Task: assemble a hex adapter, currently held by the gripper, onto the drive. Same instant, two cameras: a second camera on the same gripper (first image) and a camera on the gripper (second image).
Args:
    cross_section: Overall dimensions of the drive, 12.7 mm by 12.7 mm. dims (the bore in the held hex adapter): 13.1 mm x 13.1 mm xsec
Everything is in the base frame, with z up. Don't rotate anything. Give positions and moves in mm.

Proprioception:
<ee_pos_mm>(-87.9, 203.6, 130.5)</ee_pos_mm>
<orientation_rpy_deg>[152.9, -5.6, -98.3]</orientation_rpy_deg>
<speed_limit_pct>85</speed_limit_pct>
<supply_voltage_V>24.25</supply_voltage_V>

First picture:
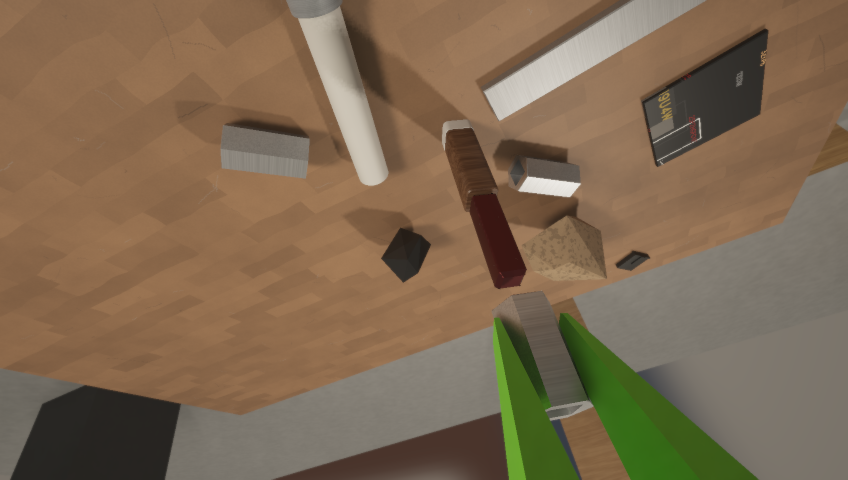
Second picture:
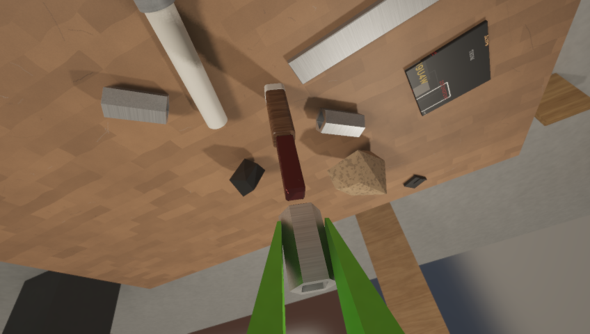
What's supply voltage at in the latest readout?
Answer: 24.25 V

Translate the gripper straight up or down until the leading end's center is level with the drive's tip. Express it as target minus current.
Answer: (0.0, 0.0, -11.9)

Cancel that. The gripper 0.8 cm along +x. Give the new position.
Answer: (-79.9, 203.6, 130.5)
